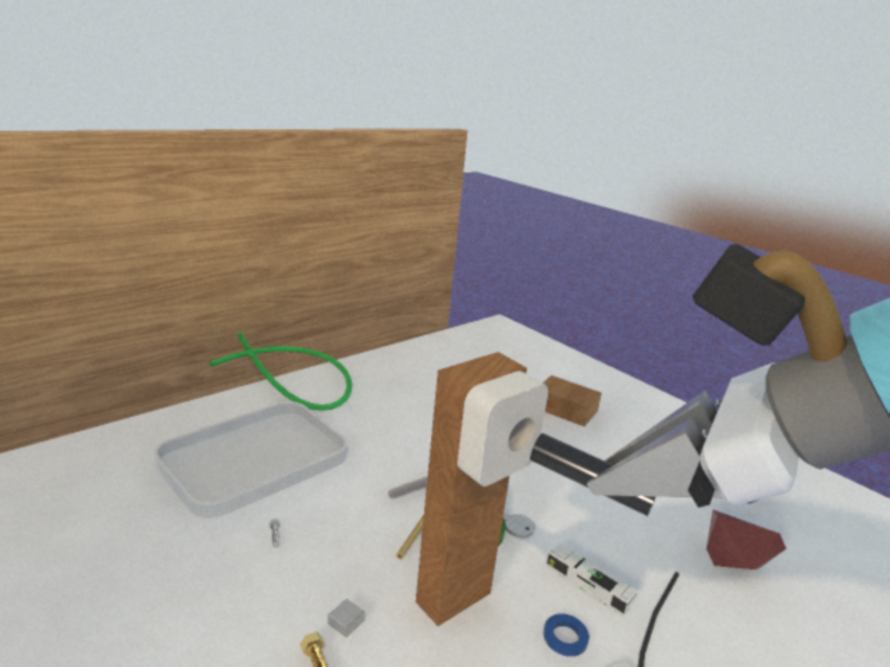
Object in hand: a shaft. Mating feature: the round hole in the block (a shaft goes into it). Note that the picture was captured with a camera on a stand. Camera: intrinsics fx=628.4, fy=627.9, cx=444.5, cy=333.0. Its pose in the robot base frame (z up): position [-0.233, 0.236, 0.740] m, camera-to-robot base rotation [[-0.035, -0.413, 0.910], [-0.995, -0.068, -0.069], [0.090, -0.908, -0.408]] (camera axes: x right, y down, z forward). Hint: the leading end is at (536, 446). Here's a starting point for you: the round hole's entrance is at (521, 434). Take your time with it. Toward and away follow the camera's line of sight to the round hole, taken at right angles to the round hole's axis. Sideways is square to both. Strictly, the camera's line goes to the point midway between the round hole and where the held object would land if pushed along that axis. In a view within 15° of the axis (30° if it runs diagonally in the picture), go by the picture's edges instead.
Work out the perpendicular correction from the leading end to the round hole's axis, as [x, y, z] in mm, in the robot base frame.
[0.4, -0.5, 0.6]
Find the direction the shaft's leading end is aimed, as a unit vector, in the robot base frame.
[0.55, 0.83, 0.07]
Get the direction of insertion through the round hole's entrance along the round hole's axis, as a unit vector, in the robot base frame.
[0.79, 0.61, 0.00]
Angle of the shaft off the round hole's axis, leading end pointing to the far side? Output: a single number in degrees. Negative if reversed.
-18
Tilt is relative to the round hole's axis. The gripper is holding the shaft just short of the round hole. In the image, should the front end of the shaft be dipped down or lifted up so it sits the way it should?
up
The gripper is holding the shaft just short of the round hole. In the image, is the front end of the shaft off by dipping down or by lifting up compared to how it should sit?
down
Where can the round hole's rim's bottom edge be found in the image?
(511, 450)
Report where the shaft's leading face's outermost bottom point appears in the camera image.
(530, 460)
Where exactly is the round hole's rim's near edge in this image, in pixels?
(512, 428)
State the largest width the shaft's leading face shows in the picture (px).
30
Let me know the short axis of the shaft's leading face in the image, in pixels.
7
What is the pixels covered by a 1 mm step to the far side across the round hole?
0.9
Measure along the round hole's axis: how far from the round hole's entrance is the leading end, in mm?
12.8 mm
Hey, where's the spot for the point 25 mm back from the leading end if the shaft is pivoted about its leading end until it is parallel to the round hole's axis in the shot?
(570, 469)
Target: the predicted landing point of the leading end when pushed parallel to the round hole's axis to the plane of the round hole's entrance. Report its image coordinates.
(520, 435)
